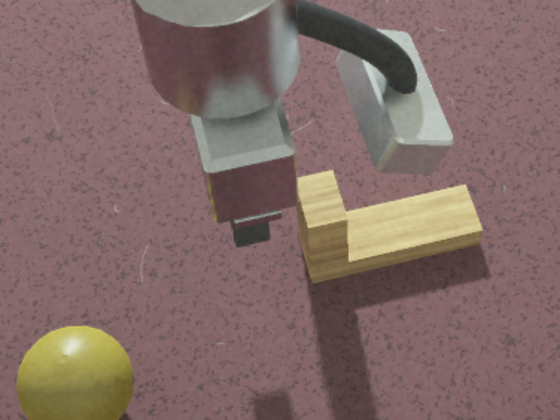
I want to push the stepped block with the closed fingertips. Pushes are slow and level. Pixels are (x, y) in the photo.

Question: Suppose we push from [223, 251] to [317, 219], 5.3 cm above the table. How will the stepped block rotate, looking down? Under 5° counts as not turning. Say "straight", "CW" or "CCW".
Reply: straight
